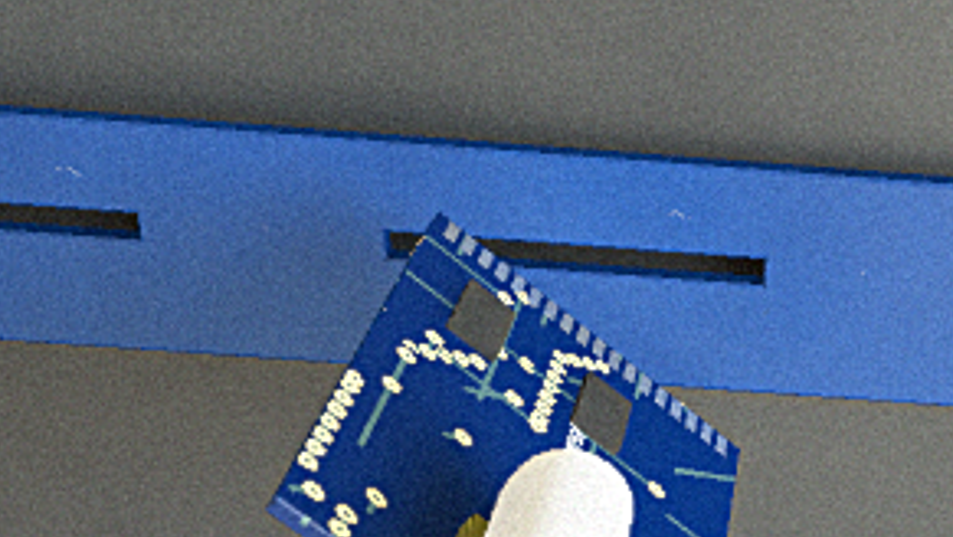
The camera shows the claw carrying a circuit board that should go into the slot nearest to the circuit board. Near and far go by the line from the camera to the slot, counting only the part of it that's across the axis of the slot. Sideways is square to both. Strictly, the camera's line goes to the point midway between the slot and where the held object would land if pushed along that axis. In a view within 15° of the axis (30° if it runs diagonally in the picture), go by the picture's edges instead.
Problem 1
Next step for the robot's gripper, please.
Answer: Turn the circuit board 38° anticlockwise, as seen from its rear end. Shift the circuit board 4.1 mm to the left and 2.6 mm toward the viewer. Then push it straight in.
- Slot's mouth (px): (575, 259)
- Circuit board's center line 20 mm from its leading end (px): (561, 427)
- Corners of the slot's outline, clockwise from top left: (383, 232), (764, 260), (763, 286), (385, 258)
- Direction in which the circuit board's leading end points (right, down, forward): [-0.01, -0.50, 0.87]
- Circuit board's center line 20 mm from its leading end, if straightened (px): (561, 427)
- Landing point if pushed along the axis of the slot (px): (604, 293)
